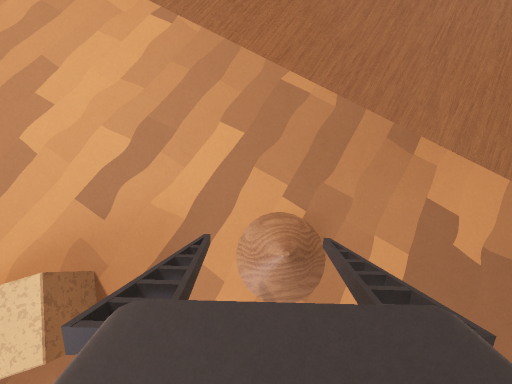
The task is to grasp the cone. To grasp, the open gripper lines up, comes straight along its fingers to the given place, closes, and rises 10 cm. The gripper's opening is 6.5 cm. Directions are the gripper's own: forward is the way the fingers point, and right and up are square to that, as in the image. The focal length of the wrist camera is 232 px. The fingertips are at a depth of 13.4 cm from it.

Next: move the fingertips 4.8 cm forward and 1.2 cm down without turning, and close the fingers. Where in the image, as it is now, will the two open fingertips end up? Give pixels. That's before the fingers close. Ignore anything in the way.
(221, 228) and (303, 230)

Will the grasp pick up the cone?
No
